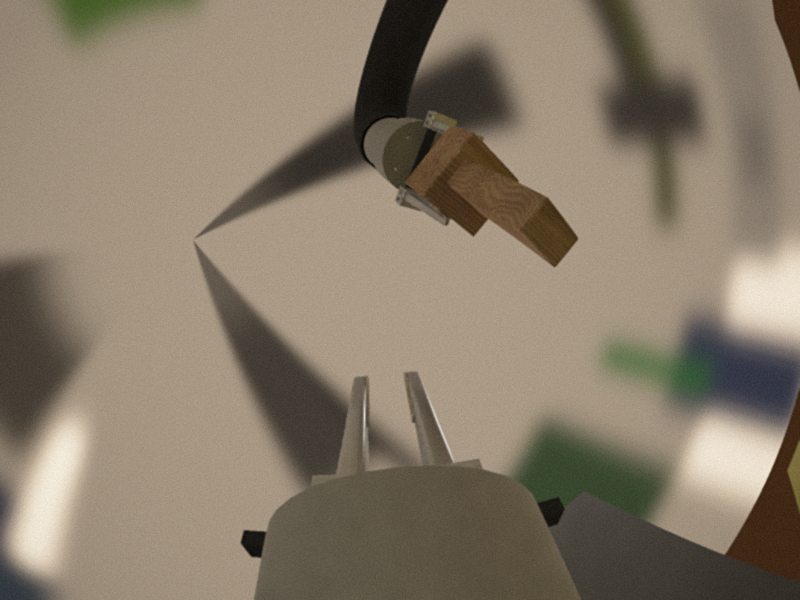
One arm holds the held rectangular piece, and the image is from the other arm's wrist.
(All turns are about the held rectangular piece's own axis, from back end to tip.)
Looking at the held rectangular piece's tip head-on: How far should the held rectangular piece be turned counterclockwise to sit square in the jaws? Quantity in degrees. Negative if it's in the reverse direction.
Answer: 19
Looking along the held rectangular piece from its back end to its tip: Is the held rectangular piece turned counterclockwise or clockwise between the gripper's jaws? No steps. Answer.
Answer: counterclockwise
